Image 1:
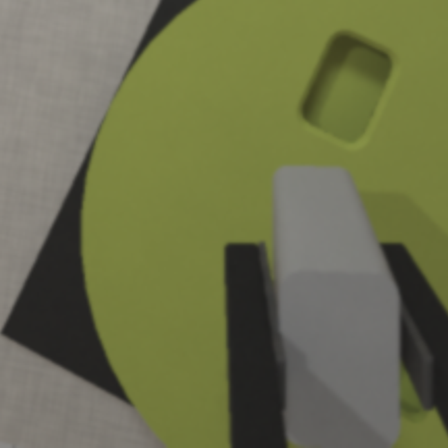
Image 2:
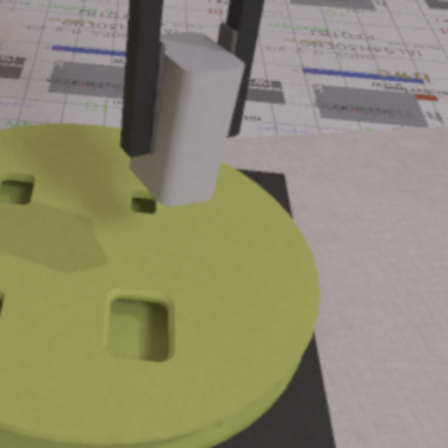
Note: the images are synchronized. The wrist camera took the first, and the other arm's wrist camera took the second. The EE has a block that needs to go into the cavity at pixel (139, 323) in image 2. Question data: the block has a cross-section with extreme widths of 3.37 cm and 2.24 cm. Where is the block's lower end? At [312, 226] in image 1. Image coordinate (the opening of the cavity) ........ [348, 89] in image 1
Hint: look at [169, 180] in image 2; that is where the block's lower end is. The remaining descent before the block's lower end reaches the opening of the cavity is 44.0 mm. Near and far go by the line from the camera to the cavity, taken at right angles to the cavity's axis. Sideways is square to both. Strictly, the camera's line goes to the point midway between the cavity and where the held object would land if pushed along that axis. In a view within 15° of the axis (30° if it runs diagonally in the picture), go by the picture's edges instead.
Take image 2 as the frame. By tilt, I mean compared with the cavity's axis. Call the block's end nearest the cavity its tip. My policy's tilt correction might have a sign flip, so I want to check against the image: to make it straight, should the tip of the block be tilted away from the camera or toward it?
The tip should be tilted away from the camera.
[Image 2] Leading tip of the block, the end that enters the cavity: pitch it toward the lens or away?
Away
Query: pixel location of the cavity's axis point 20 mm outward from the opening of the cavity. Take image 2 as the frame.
[147, 286]
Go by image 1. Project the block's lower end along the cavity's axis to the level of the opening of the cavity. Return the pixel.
[296, 174]
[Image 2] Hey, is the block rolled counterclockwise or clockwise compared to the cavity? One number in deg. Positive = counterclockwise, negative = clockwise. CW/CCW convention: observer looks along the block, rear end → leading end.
+25.6
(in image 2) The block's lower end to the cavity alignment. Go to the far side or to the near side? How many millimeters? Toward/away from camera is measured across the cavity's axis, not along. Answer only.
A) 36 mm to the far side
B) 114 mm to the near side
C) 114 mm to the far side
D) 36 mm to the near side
D
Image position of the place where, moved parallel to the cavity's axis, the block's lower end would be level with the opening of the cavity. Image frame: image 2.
[151, 266]
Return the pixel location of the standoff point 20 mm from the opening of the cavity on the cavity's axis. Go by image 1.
[360, 100]
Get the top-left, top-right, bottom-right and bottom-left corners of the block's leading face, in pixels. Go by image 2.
[125, 163], [175, 156], [216, 199], [162, 207]
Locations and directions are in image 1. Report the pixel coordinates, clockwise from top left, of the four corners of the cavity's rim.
[338, 30], [399, 59], [358, 149], [297, 119]
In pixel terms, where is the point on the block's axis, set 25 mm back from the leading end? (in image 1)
[323, 280]
